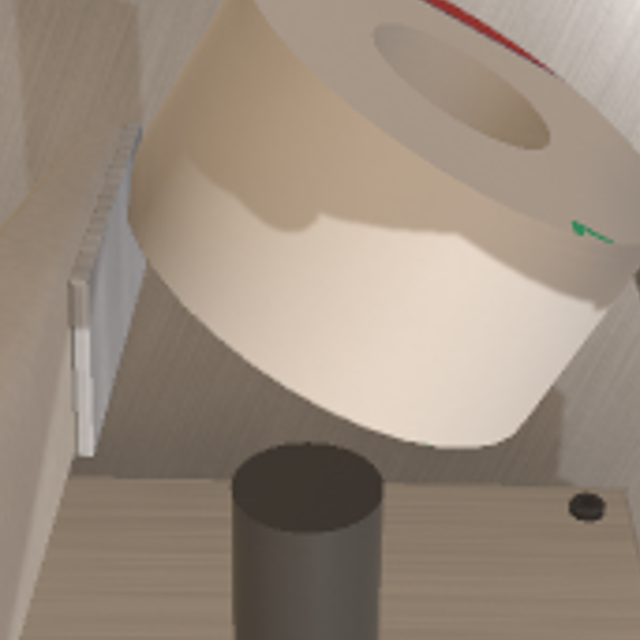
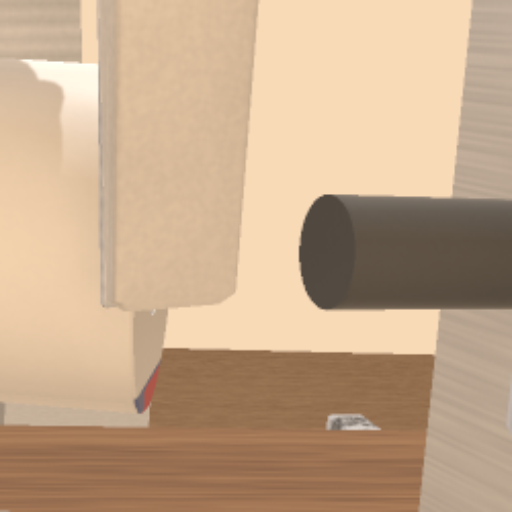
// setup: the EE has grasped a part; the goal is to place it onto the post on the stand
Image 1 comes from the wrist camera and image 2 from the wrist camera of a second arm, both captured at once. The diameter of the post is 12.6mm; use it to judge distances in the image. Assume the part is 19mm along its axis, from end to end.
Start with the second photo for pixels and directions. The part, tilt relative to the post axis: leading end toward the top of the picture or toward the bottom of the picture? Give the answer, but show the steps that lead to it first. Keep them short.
Leading end at [157, 243]
10 mm back along its center line: [64, 235]
If it were straight, that would be at [68, 241]
The difference has a component of 6.0 px toward the top of the picture
At about 9.58 px/mm, that's 6.0 / 9.58 = 0.6 mm
Its tail end leans asin(0.6 / 10) = 3° that way, so its leading end points toward the bottom of the picture
So: down
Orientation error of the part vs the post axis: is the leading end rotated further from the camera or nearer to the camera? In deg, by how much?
29° nearer
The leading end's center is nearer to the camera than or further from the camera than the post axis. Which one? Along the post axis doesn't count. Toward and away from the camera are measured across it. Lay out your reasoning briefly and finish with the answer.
The second photo: leading end at [157, 243], post at [326, 252]
The first photo: leading end at [330, 284], post at [307, 486]
Let g be the gap along the axis, d the offset away from the second photo's camera, and s the offset downward in the second photo
s ≈ -0.7 mm
In the second photo it looks 17.7 mm out along the axis: 0.88 g + 0.48 d = 17.7
In the first photo it looks 1.6 mm across the axis (right is positive): 0.99 d - 0.13 s = 1.6
Solving: g = 19.3 mm, d = 1.5 mm
So: further
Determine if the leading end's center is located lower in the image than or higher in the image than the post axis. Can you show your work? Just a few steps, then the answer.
Leading end at [157, 243], post at [326, 252]
Gap along the axis ≈ 19.4 mm
Pushed straight on, it lands at [319, 245]
Its miss has a component of 6.8 px toward the top of the picture
Scale that way ≈ 9.13 px/mm
Offset = 6.8 / 9.13 = 0.7 mm
So: higher
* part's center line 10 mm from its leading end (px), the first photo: [397, 183]
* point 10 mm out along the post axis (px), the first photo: [308, 383]
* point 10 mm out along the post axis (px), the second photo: [243, 251]
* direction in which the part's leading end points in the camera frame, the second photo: [0.99, 0.08, -0.10]
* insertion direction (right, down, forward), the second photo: [0.92, -0.01, 0.39]
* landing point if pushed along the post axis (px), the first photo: [326, 490]
